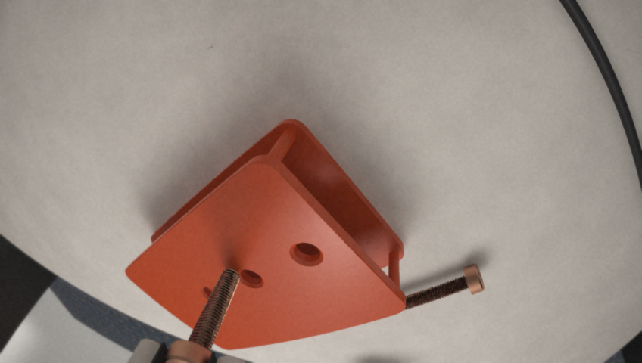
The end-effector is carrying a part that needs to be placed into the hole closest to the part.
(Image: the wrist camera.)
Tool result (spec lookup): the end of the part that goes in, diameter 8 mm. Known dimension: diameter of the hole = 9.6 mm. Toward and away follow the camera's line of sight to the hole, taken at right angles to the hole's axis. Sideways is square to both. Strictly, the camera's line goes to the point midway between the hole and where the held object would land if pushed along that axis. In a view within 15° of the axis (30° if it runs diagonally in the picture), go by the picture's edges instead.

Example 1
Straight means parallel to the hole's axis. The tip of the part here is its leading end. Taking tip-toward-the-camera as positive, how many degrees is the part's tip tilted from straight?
-17 degrees
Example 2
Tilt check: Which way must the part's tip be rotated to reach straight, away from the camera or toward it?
The tip must be rotated 17° toward the camera.
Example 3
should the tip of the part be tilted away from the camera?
no
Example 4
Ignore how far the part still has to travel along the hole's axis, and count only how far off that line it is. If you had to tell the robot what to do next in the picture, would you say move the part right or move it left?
I'd say move it right.
